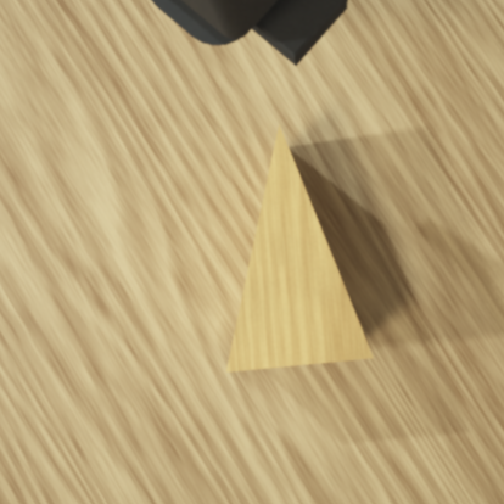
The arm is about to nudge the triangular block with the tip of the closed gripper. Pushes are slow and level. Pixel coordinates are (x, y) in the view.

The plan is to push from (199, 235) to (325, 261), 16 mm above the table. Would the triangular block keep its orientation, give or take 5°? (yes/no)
no
